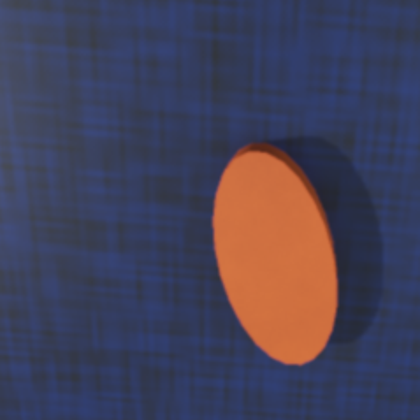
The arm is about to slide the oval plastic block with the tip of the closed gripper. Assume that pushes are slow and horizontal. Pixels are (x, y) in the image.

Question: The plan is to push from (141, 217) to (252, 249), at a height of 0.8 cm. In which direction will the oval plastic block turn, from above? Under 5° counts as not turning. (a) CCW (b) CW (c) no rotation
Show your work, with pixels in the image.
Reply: In the image, it goes mostly right.
The center of mass is at (277, 258).
The push's line passes through the center of mass.
Pushing right, through the center of mass, slides it with almost no turn.
Answer: c
